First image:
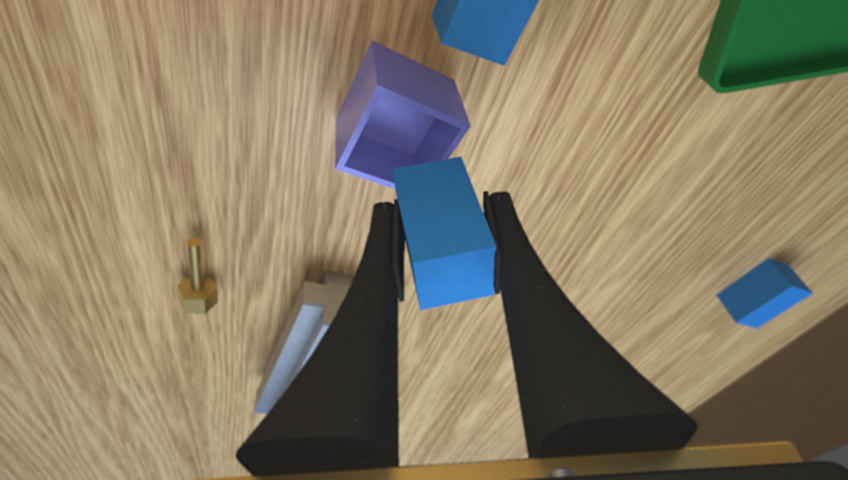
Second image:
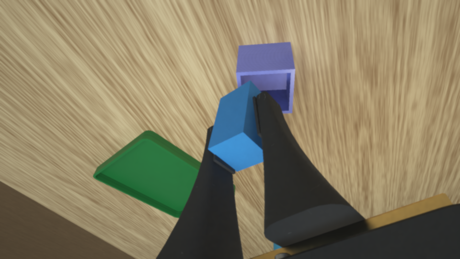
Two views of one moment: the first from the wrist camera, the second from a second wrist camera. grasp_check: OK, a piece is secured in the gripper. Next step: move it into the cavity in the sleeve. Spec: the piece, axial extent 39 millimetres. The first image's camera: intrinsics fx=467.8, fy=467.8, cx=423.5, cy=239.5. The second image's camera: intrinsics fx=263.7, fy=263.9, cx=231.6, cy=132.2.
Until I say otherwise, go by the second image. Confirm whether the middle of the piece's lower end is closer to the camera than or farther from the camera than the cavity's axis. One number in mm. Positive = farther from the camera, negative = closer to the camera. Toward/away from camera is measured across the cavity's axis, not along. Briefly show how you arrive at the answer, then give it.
The second image: tip at (247, 102), cavity at (265, 94)
The first image: tip at (429, 188), cavity at (401, 147)
Let g be the gap along the axis, d the offset away from the second image's camera, and s the offset to the right in the second image
s ≈ -11.3 mm
In the second image it looks 4.1 mm out along the axis: 0.62 g + 0.78 d + 0.04 s = 4.1
In the first image it looks 14.7 mm out along the axis: 0.58 g - 0.65 d - 0.5 s = 14.7
Solving: g = 11.7 mm, d = -3.5 mm
Answer: -3.5

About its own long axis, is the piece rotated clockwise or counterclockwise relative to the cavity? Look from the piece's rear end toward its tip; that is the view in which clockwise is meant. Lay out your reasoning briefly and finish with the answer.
Across its tip, its midline runs from (232, 109) to (262, 93)
Matched to the cavity, that would run from (228, 102) to (266, 102)
So it's rolled about 34° counterclockwise
Answer: Counterclockwise

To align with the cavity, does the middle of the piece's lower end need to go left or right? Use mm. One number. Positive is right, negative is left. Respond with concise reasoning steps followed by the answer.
Tip at (247, 102), cavity at (265, 94)
Gap along the axis ≈ 11.7 mm
Pushed straight in, it lands at (247, 89)
Its miss has a component of 18.3 px left
Scale that way ≈ 1.61 px/mm
Offset = 18.3 / 1.61 = 11.4 mm
Answer: 11.4

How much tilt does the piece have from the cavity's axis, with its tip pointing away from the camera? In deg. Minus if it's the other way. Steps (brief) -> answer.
Tip at (247, 102)
30 mm back along its center line: (241, 140)
If it were straight, that would be at (245, 139)
The difference has a component of 0.3 px farther from the camera
At about 1.3 px/mm, that's 0.3 / 1.3 = 0.2 mm
Its rear end leans asin(0.2 / 30) = 0° that way
Answer: 0

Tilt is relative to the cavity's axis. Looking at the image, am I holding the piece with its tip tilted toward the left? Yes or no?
No
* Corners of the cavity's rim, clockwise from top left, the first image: (380, 94), (461, 128), (419, 192), (343, 166)
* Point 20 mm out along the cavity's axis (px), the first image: (408, 185)
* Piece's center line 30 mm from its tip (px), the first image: (448, 256)
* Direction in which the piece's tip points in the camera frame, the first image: [-0.18, -0.73, 0.66]
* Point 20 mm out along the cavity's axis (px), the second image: (266, 115)
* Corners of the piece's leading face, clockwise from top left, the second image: (220, 98), (250, 80), (273, 105), (244, 120)
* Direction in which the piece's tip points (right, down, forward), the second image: [0.13, -0.73, 0.67]
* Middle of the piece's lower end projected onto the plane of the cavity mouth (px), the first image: (424, 167)
